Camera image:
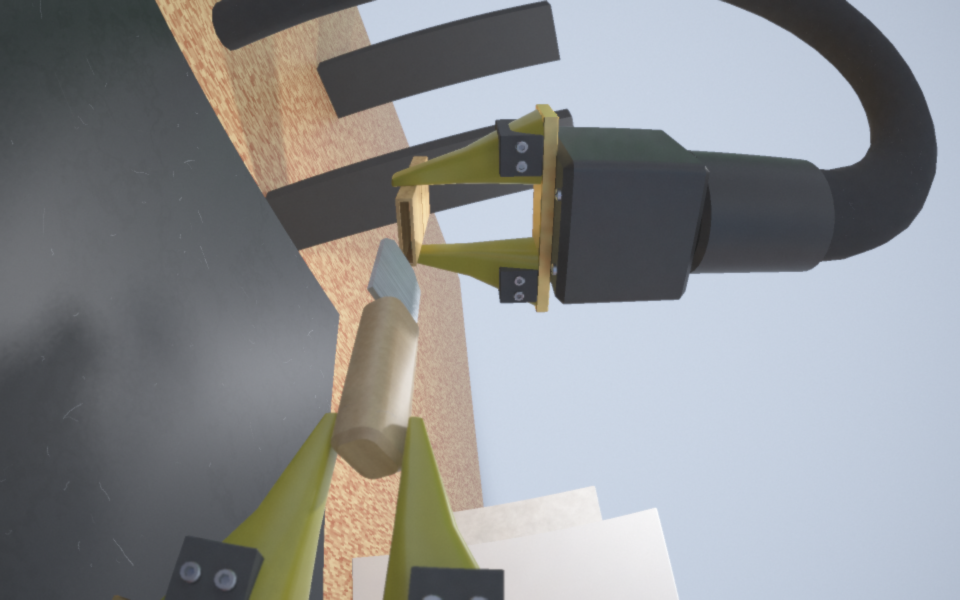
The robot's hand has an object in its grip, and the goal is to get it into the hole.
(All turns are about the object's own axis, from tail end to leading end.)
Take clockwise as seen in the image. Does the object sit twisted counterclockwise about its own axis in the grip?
yes

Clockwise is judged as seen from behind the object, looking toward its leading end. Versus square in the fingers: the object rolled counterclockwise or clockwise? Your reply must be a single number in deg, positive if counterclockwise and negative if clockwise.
26.0
